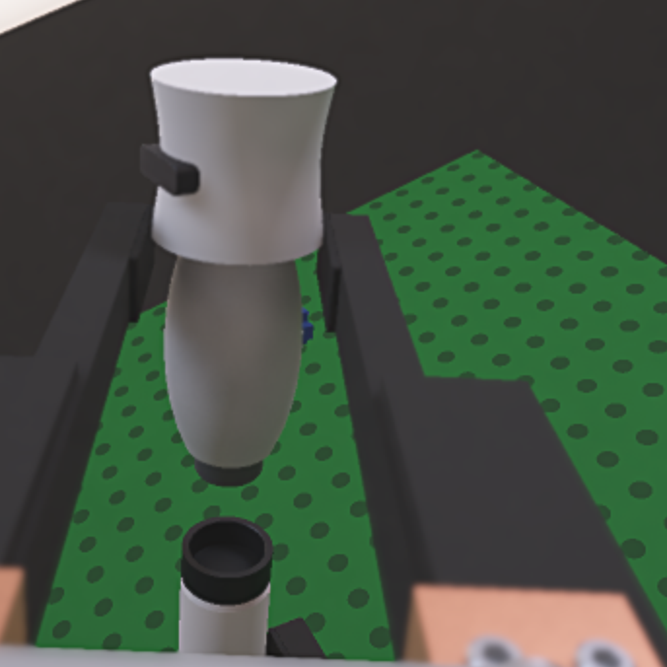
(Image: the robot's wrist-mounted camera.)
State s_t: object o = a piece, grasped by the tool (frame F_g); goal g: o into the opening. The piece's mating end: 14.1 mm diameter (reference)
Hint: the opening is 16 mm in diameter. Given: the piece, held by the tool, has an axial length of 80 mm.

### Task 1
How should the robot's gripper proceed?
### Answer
It's lined up and straight, so guide it straight in.

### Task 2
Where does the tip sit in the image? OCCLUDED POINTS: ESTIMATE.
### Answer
[228, 467]

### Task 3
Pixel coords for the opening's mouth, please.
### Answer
[227, 545]

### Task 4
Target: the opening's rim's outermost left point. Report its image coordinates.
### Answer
[189, 543]

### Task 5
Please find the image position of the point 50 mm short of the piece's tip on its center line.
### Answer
[237, 238]

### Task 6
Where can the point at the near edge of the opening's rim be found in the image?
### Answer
[226, 572]

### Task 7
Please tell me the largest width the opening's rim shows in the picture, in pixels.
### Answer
75 px

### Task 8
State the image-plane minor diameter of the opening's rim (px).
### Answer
51 px

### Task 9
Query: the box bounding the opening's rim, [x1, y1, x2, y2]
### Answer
[189, 520, 265, 572]

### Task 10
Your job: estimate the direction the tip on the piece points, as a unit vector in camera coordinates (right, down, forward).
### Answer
[-0.04, 0.94, 0.35]

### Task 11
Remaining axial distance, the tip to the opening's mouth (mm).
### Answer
19.6 mm

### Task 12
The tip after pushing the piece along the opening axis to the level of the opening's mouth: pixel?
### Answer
[224, 545]

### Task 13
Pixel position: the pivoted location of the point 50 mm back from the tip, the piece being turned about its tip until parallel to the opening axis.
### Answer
[240, 238]

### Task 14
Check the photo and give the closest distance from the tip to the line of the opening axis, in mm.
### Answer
0.7 mm
